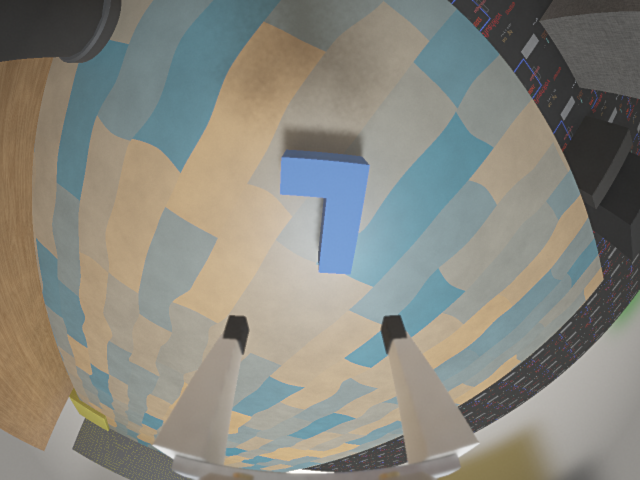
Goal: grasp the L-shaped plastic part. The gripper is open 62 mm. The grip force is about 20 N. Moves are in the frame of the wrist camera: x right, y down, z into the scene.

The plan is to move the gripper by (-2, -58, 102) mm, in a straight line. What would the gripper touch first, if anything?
The L-shaped plastic part

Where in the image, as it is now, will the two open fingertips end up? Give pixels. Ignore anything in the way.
(277, 217) and (351, 217)

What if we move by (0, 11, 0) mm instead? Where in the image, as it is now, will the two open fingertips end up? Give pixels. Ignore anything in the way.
(249, 344) and (380, 343)

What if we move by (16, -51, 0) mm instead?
(279, 211) and (415, 213)

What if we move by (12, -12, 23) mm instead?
(279, 290) and (393, 289)

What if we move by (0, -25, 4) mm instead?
(248, 269) and (381, 269)

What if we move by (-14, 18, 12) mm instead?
(231, 347) and (348, 350)

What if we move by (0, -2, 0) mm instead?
(248, 319) and (381, 319)

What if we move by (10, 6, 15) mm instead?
(275, 327) and (393, 324)

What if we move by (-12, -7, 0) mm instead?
(224, 308) and (357, 310)
